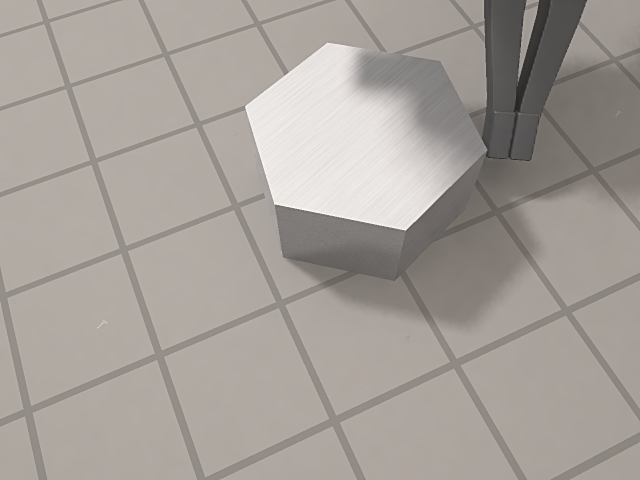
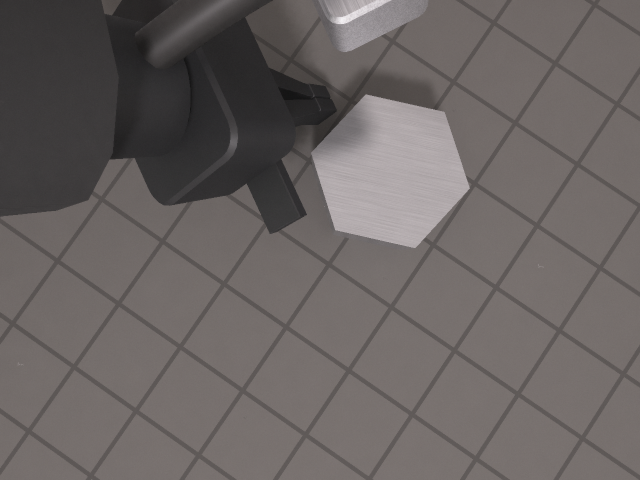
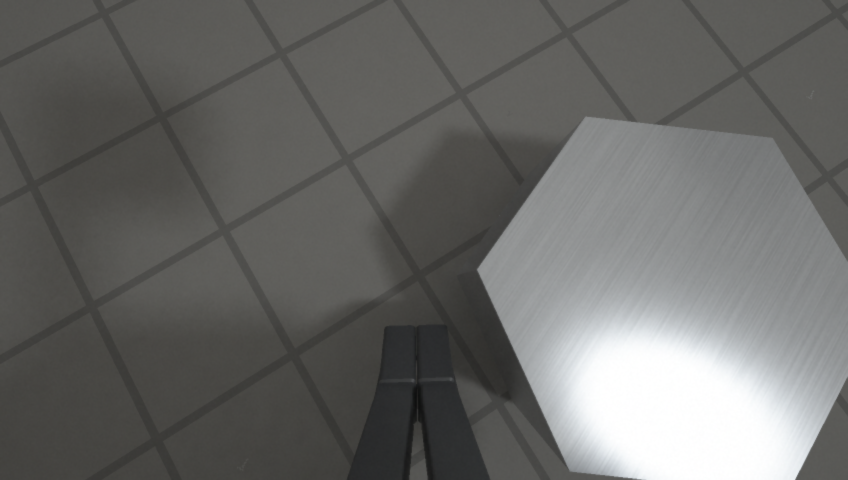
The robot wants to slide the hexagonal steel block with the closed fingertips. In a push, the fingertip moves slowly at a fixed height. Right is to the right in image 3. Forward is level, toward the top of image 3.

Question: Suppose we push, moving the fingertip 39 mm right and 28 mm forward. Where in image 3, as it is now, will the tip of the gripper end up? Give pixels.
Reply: [544, 249]

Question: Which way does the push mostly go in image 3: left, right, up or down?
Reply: right

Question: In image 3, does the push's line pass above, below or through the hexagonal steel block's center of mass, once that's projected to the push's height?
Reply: Above it

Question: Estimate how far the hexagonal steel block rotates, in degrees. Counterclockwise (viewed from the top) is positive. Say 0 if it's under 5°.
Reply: -16
